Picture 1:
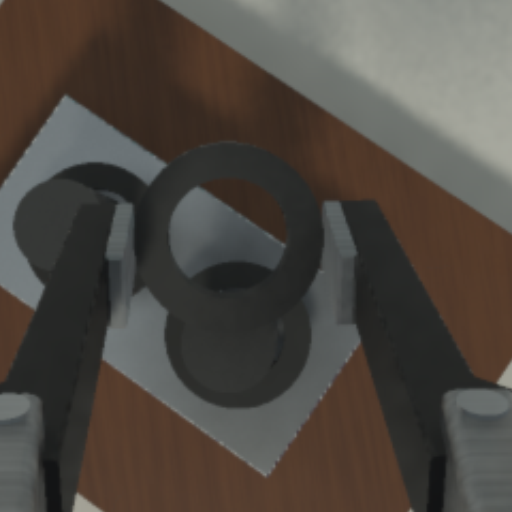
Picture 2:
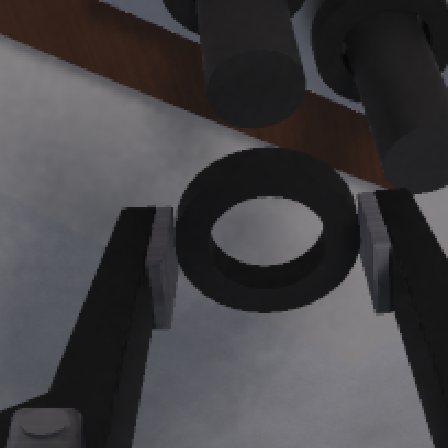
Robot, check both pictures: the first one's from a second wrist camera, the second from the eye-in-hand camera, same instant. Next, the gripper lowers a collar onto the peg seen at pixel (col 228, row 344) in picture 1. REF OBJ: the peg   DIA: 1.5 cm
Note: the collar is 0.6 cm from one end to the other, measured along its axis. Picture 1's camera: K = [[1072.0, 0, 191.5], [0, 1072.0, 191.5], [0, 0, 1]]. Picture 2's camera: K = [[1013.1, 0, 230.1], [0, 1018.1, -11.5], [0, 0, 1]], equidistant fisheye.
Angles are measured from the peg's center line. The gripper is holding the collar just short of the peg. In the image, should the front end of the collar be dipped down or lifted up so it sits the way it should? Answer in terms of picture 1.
down
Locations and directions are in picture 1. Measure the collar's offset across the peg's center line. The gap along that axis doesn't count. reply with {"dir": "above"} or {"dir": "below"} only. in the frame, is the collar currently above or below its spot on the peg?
{"dir": "above"}
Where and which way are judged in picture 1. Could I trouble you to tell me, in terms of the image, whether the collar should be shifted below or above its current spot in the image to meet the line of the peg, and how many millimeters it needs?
Below, 16.8 mm
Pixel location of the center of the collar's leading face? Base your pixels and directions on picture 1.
[227, 234]
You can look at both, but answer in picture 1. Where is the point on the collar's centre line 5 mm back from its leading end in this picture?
[228, 238]
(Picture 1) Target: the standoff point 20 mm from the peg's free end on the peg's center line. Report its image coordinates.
[220, 353]
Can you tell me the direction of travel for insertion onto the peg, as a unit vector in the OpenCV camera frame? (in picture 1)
[0.09, 0.08, 0.99]
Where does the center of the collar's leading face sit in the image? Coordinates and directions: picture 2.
[266, 221]
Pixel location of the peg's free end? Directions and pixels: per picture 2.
[256, 90]
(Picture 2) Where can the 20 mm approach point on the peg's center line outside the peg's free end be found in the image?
[273, 184]
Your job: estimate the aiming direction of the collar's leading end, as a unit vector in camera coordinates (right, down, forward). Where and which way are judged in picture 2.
[-0.01, -0.41, 0.91]
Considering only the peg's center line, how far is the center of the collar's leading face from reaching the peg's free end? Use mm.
10.7 mm
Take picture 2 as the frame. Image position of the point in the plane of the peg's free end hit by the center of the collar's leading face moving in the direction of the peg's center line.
[258, 172]
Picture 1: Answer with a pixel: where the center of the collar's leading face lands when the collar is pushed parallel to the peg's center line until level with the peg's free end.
[231, 237]
